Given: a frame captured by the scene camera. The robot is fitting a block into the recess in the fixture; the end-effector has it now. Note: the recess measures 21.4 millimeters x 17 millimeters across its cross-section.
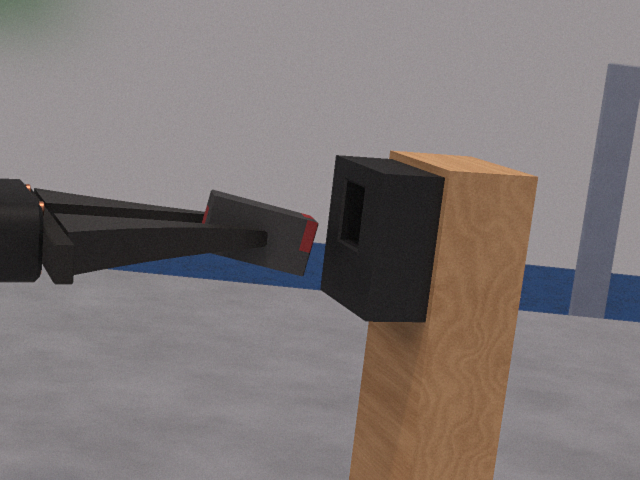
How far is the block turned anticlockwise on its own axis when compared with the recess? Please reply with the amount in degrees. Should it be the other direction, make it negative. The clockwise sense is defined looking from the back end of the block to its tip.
0
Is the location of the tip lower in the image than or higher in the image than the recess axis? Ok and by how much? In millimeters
Lower, 12 mm
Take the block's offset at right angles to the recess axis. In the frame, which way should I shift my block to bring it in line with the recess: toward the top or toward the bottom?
top
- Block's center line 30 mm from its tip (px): [229, 225]
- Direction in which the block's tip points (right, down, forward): [0.94, 0.25, 0.22]
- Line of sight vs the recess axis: 67°
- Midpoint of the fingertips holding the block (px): [256, 231]
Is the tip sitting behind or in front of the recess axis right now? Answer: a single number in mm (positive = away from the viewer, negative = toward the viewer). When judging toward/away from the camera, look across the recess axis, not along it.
25
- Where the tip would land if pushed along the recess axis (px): [323, 246]
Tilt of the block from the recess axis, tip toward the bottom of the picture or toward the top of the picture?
Down
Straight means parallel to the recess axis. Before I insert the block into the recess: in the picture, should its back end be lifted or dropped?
Dropped
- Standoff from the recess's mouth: 6 mm
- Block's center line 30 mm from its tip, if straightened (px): [229, 242]
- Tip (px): [307, 245]
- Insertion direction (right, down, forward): [0.93, 0.04, 0.37]
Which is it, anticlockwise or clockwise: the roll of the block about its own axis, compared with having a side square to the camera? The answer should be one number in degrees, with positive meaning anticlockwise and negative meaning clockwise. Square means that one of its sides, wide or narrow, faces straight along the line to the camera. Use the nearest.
-8
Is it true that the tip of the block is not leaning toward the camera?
No
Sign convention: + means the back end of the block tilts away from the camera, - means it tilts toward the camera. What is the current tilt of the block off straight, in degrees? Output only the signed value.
+9
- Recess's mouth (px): [350, 214]
